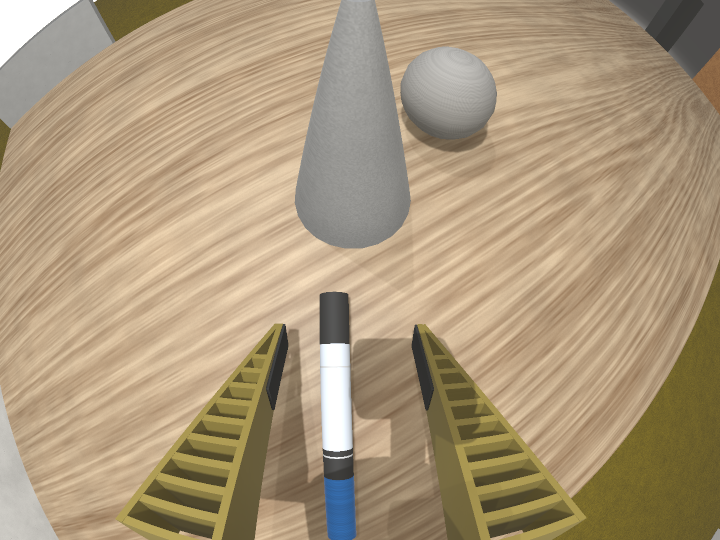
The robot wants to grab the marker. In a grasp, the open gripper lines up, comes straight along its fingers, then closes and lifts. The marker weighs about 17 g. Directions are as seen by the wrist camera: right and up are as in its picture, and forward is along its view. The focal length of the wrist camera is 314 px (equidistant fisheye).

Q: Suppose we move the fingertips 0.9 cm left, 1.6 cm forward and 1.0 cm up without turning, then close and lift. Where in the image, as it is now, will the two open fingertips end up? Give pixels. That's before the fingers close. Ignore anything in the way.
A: (277, 311) and (391, 312)

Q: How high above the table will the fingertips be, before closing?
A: 1.0 cm

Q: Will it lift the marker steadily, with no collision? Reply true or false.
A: true

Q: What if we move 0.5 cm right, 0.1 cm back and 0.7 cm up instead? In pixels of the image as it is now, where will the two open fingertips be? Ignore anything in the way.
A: (296, 321) and (423, 321)

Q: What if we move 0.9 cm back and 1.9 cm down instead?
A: (284, 376) and (414, 377)

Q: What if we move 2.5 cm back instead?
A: (273, 346) and (422, 347)
